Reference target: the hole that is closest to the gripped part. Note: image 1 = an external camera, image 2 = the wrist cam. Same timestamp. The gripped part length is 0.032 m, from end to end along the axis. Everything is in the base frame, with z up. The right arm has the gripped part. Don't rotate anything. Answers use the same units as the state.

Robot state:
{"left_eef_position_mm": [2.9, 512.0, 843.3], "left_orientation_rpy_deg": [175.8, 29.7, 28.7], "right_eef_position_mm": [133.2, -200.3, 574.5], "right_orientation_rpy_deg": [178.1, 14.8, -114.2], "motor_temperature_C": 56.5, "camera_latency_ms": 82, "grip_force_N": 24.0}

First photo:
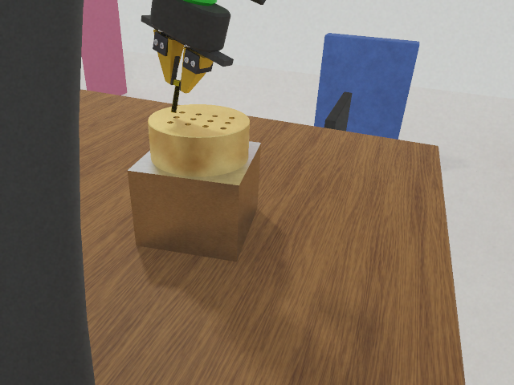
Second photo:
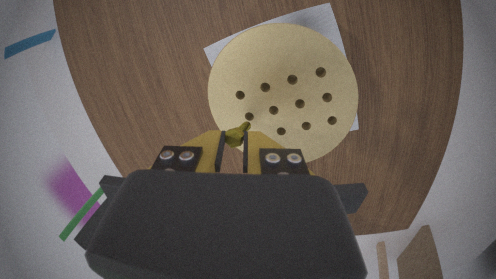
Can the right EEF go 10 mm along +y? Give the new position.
[133.2, -190.3, 574.5]
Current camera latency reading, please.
82 ms
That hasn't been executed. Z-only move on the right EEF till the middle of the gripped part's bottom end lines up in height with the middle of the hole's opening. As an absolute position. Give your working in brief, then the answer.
Now at [133.2, -200.3, 574.5]
Move by [0.0, 0.0, -6.0]
x: 133.2 + 0.0 = 133.2
y: -200.3 + 0.0 = -200.3
z: 574.5 - 6.0 = 568.5
Answer: [133.2, -200.3, 568.5]
